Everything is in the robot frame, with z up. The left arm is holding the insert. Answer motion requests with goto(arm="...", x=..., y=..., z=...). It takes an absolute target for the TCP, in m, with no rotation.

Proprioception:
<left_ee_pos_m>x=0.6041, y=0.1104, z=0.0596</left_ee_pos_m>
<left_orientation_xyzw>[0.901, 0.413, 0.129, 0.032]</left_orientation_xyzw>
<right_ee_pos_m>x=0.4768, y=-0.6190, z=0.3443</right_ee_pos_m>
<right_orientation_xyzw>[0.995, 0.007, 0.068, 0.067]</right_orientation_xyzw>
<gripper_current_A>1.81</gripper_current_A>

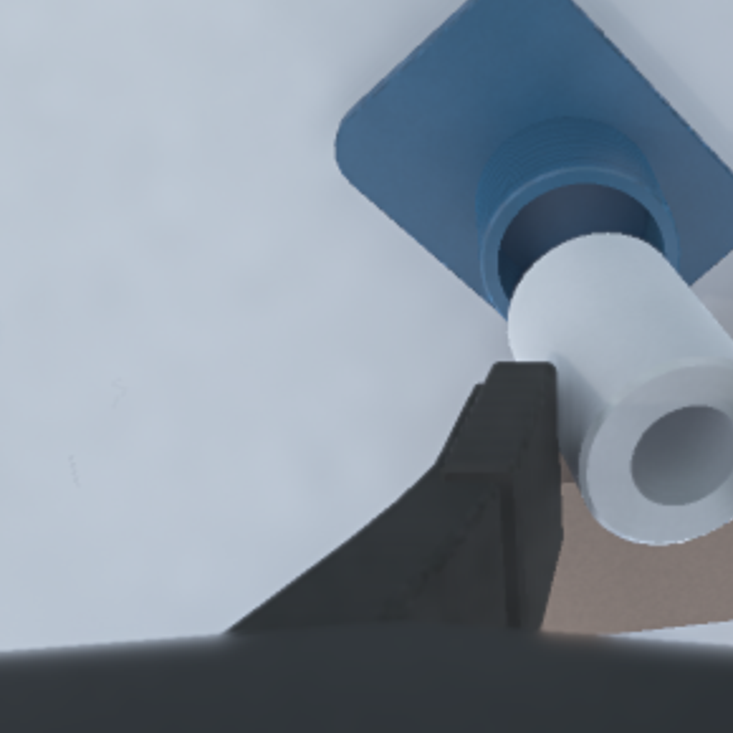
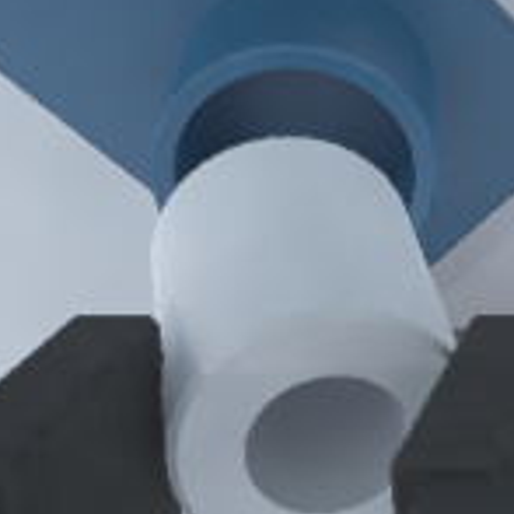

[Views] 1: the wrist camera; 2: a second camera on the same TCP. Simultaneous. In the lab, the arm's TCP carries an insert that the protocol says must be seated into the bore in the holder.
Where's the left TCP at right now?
x=0.6041, y=0.1104, z=0.0596

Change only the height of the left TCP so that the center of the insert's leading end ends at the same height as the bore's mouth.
goto(arm="left", x=0.6041, y=0.1104, z=0.0456)
